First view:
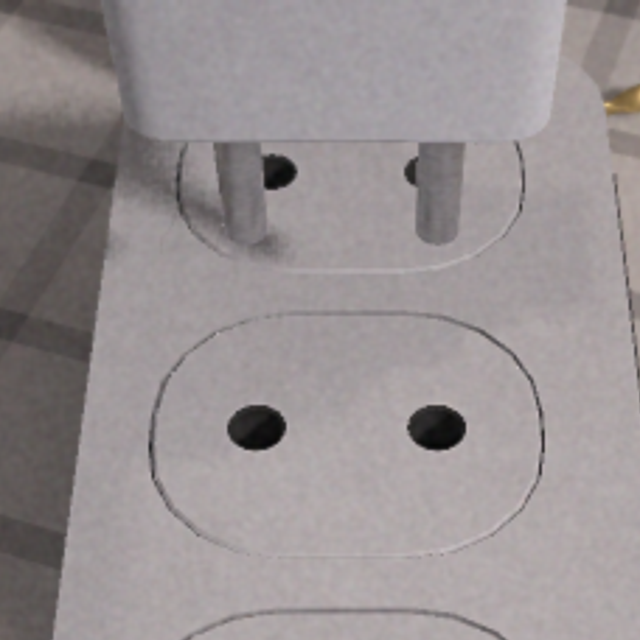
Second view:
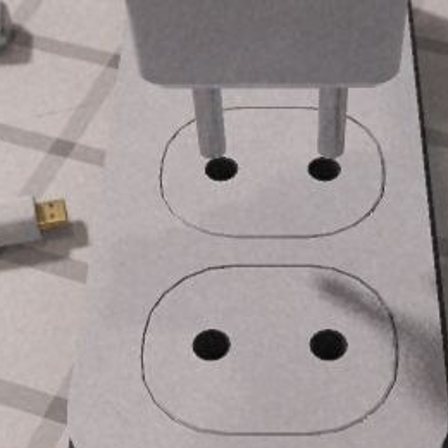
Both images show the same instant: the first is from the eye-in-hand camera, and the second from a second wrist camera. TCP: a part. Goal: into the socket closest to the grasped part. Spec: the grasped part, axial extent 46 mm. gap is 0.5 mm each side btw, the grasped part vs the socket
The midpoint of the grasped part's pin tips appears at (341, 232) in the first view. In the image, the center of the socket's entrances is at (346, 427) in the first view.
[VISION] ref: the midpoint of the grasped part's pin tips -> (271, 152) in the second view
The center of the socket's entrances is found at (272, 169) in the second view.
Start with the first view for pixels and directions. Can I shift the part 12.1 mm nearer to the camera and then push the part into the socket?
No. Tilt the part's rear end 3° further from the camera, pivoting on its leading end. Then make that move, and guide it straight in.
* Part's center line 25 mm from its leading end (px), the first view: (335, 13)
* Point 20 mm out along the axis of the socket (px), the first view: (342, 289)
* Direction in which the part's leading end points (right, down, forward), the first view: [0.00, 0.45, 0.89]
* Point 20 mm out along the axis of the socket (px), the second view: (270, 78)
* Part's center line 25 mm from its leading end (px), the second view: (267, 6)
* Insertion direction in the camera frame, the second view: [0.00, 0.49, 0.87]
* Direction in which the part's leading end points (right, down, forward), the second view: [0.00, 0.53, 0.85]
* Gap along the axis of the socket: 15.6 mm
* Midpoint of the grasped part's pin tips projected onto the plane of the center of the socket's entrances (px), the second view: (273, 218)
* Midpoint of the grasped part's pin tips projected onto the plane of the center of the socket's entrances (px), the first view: (345, 341)
